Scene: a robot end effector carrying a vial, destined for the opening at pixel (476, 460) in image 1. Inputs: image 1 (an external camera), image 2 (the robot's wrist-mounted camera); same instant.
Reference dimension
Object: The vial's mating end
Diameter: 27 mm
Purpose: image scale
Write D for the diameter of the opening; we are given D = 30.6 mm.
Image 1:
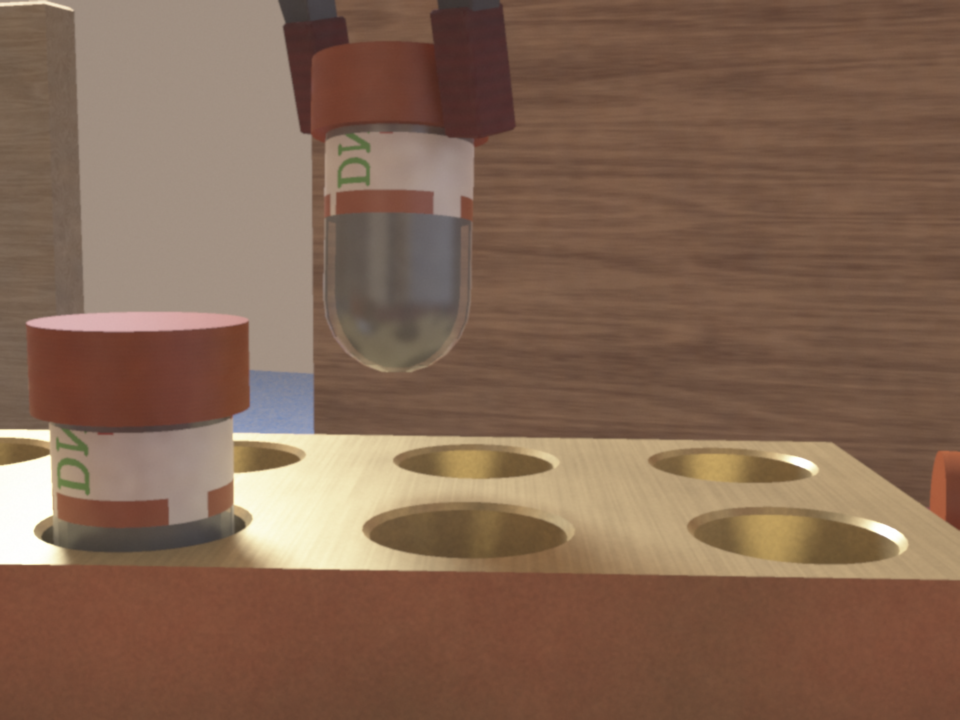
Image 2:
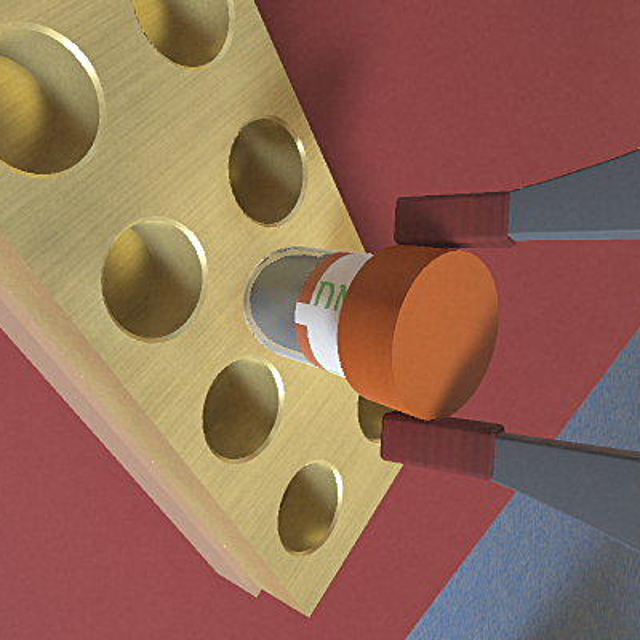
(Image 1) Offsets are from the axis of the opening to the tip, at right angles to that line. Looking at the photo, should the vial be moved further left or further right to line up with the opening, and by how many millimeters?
Further right, 15.3 mm
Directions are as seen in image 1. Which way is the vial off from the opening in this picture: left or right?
left
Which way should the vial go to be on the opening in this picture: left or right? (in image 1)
right
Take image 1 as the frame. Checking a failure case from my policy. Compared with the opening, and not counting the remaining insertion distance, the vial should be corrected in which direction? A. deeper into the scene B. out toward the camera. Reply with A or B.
A
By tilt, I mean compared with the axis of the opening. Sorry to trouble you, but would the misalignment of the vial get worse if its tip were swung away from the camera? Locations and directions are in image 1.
No
